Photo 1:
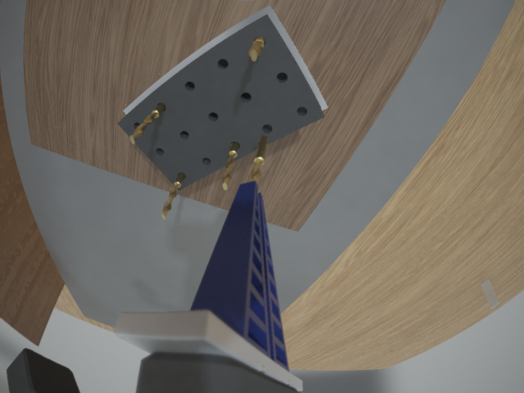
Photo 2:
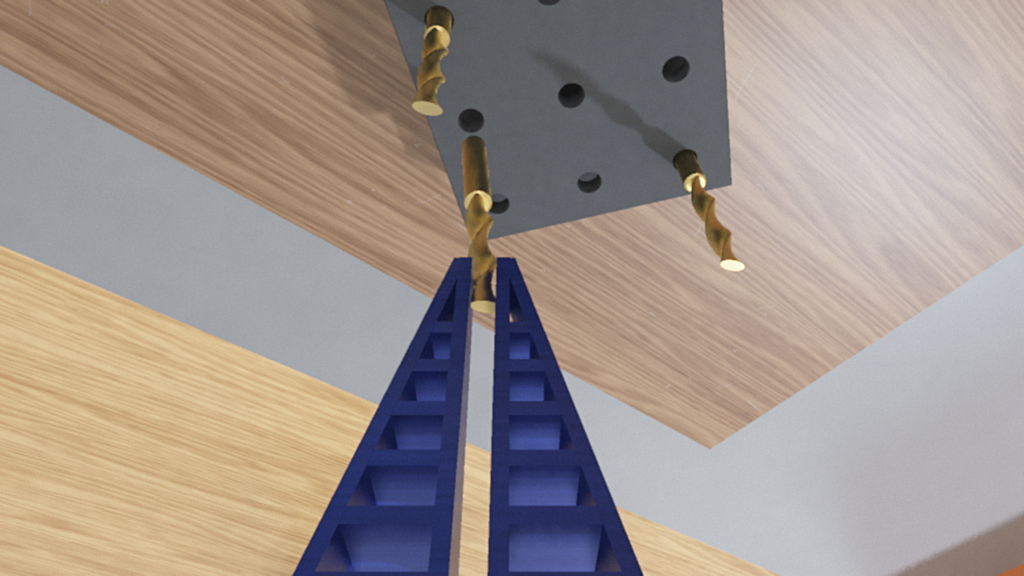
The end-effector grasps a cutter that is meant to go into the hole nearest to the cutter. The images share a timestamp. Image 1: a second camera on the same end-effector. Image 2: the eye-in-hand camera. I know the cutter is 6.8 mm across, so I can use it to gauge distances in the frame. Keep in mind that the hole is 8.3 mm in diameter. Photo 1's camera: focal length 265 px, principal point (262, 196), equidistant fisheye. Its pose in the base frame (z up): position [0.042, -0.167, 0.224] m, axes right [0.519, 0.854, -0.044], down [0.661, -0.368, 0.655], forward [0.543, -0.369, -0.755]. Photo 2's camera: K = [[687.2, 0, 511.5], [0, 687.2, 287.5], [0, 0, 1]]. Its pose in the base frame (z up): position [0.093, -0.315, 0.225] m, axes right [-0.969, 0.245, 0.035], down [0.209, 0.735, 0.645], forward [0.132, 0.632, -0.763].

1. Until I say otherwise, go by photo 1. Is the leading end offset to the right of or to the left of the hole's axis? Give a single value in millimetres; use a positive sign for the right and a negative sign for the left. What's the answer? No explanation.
-1.9
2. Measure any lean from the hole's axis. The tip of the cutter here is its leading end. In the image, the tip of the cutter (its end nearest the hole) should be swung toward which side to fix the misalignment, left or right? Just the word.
left
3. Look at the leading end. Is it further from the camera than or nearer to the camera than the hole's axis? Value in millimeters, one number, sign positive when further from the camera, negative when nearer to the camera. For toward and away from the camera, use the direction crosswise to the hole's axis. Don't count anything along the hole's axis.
-0.4
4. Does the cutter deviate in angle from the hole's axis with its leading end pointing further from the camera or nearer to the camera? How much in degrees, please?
Further, 1 degree
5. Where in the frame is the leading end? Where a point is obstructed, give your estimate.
(264, 139)
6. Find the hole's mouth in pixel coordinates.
(267, 128)
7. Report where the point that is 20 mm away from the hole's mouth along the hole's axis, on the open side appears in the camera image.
(266, 140)
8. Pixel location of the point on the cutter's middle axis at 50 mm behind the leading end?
(256, 176)
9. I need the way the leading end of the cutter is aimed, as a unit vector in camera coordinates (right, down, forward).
[0.10, -0.63, 0.77]
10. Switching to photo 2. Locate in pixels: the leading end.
(473, 145)
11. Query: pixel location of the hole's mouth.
(471, 120)
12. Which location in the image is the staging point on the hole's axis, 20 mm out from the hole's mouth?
(470, 152)
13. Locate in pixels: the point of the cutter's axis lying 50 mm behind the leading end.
(481, 241)
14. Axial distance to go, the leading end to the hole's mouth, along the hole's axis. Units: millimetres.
18.8 mm
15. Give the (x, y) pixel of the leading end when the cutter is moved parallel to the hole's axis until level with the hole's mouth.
(474, 115)
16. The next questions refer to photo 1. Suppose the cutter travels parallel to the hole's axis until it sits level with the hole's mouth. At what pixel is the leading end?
(264, 128)
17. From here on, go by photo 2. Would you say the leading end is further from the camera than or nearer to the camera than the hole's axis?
Nearer
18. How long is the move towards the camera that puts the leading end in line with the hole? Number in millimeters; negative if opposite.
-1.7
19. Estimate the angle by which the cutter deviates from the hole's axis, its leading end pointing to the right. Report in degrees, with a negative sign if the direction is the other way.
-2
